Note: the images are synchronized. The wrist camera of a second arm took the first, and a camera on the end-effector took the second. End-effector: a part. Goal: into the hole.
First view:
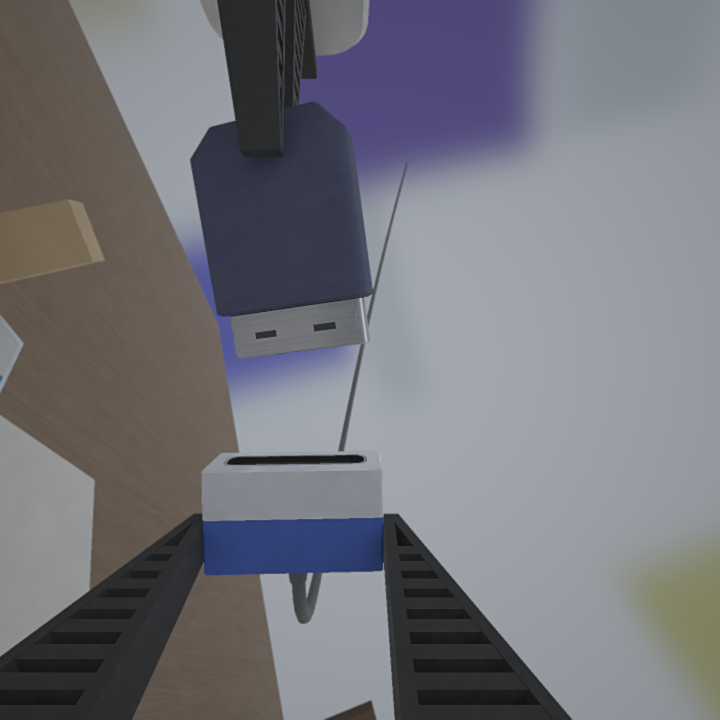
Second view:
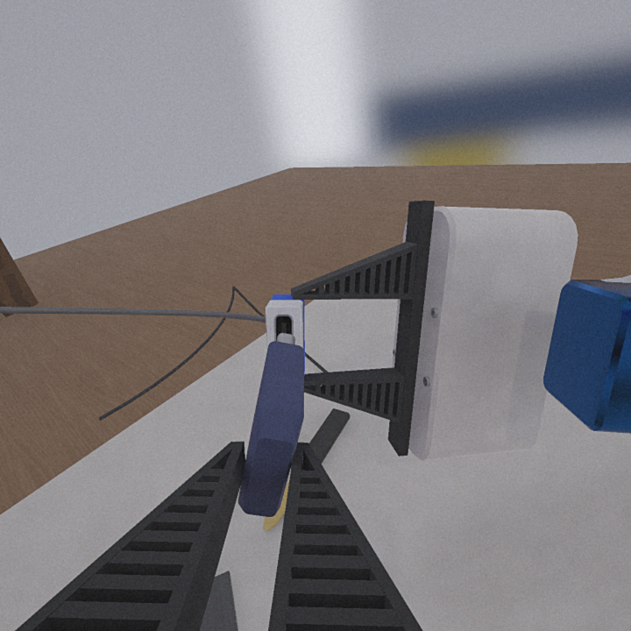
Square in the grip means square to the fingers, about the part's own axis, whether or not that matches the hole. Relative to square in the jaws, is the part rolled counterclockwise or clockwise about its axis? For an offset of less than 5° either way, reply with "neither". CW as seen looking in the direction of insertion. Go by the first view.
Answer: Clockwise

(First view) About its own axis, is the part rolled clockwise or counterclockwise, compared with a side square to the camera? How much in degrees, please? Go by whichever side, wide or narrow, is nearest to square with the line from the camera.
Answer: Clockwise, 19°

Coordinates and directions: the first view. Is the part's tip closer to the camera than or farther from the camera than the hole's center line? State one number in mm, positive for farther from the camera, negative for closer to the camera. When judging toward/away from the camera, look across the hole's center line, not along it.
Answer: -1.1

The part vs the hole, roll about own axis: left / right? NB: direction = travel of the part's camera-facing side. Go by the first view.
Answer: Left

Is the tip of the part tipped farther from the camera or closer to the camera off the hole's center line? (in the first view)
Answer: Farther

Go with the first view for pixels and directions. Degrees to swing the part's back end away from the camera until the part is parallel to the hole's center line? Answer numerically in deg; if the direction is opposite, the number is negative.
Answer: 2

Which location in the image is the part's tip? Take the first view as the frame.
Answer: [302, 350]

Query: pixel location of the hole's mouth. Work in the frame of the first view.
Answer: [296, 460]

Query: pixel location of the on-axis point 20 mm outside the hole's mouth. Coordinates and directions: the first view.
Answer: [295, 377]

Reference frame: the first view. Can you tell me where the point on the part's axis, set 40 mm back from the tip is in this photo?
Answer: [275, 175]

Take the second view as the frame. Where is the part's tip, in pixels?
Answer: [279, 371]

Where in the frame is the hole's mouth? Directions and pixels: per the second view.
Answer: [284, 351]

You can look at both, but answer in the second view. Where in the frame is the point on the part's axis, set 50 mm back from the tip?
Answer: [267, 475]

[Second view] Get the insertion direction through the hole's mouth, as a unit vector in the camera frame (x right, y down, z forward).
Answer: [0.03, -0.27, 0.96]

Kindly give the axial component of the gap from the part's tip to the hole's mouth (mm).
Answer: 26.6 mm

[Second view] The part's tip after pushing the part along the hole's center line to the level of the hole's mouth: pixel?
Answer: [286, 346]

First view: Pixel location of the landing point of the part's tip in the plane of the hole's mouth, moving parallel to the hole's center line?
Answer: [304, 460]

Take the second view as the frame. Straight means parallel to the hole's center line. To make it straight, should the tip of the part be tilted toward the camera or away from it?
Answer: The tip should be tilted 6° away from the camera.

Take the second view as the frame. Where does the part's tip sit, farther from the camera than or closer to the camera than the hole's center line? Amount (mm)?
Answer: Closer, 2.2 mm
